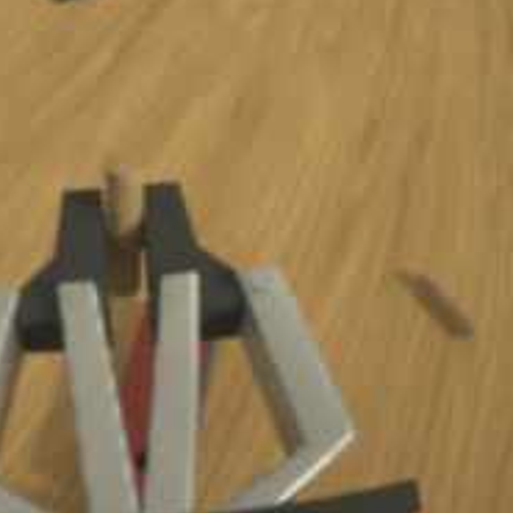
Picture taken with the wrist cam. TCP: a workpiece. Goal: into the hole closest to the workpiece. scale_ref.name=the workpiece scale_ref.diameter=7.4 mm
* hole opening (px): [147, 459]
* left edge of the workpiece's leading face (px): [107, 286]
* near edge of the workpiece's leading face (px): [125, 298]
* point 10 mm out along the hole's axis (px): [146, 447]
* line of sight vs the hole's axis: 23°
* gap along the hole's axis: 90 mm
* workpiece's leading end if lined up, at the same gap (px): [136, 296]
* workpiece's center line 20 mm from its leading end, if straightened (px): [118, 224]

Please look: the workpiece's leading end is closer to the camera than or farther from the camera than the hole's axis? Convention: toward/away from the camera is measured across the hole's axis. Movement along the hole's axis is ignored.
farther

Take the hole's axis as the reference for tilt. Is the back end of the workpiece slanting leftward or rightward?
It slants rightward.

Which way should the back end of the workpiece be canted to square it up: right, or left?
It should be canted left.

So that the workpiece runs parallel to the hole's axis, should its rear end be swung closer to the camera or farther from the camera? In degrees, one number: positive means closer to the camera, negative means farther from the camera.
3

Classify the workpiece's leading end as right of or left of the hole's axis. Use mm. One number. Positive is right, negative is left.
-2

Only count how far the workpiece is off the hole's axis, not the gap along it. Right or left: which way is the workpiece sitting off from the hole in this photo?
left
